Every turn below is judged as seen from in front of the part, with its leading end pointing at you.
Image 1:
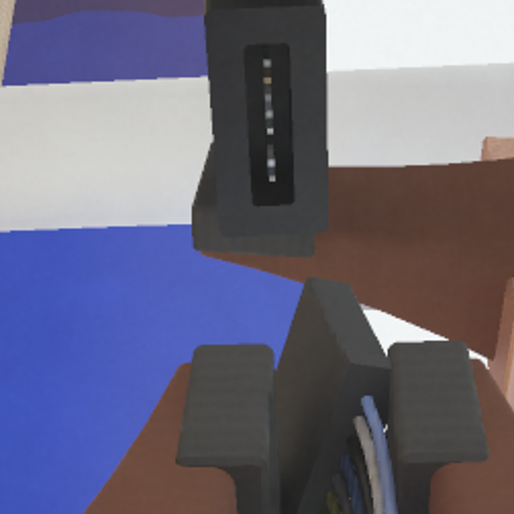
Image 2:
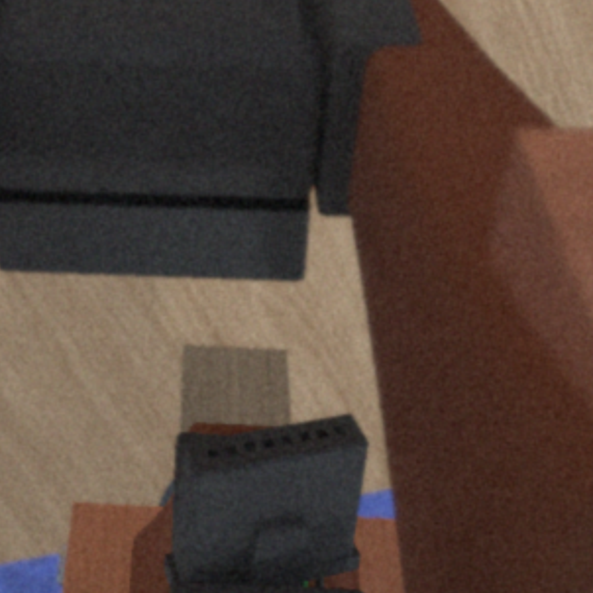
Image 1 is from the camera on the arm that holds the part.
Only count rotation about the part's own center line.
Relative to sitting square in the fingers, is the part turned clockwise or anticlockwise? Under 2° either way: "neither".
Anticlockwise

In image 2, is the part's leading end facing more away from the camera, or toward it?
Toward
